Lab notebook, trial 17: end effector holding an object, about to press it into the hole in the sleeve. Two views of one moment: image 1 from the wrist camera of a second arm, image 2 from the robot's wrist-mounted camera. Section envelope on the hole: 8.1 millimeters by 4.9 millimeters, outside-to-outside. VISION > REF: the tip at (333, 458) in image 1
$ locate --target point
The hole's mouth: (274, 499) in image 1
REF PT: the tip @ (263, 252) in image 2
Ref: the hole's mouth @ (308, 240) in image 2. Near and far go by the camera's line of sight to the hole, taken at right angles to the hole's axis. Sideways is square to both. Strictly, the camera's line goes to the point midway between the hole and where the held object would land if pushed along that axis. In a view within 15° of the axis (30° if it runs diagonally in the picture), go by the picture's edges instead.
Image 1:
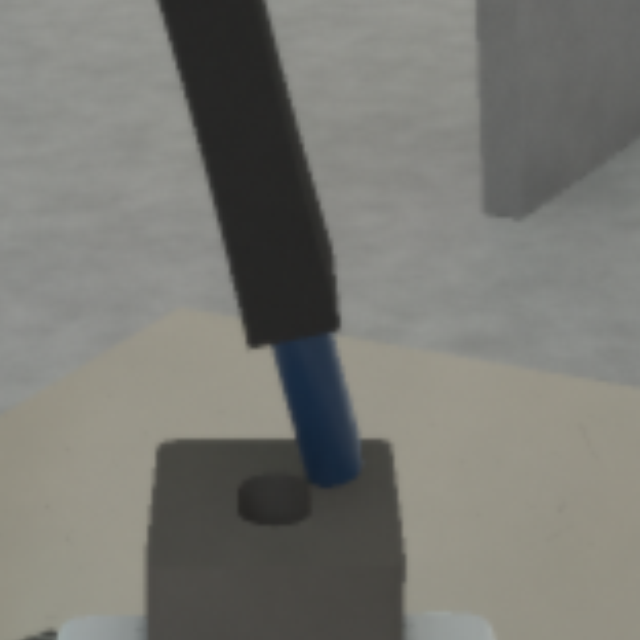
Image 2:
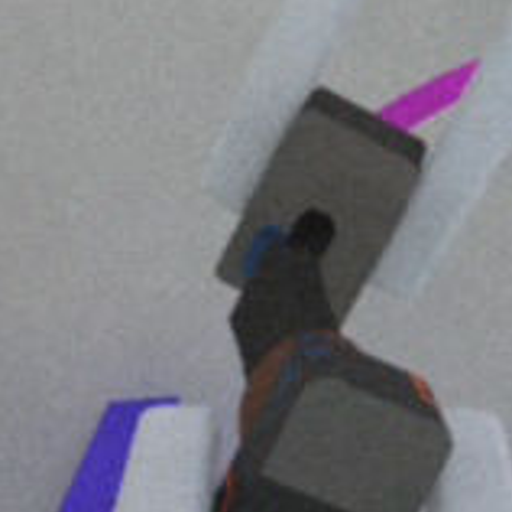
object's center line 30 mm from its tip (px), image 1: (230, 64)
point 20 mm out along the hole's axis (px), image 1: (273, 215)
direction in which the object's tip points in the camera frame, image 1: [0.22, 0.84, 0.50]
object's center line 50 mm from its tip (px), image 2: (309, 421)
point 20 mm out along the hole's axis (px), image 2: (278, 303)
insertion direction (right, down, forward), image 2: [0.18, -0.29, 0.94]
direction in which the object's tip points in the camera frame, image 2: [-0.09, -0.26, 0.96]
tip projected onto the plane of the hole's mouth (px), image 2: (265, 248)
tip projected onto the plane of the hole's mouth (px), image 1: (333, 477)
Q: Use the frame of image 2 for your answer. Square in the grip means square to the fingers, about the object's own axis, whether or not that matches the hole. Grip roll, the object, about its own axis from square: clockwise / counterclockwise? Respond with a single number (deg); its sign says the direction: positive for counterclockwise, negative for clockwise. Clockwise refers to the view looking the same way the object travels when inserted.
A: -25.8
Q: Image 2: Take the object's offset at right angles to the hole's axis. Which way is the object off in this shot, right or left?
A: It's off to the left.
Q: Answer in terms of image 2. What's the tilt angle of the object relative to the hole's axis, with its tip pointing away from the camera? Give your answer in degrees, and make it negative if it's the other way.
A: 9.0
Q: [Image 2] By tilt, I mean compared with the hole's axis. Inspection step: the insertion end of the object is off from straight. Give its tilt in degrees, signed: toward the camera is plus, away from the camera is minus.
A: -9.0°
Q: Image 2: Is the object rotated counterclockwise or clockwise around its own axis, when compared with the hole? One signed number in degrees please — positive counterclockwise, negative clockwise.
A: 0.4
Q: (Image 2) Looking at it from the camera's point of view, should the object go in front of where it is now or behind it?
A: front
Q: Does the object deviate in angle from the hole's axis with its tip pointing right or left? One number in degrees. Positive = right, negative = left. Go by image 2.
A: -12.8
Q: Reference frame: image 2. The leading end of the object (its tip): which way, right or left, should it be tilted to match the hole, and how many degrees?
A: Right, 12.8°
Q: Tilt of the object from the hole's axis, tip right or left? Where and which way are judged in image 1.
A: right
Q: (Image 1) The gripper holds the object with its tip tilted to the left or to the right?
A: The tip is tilted to the right.
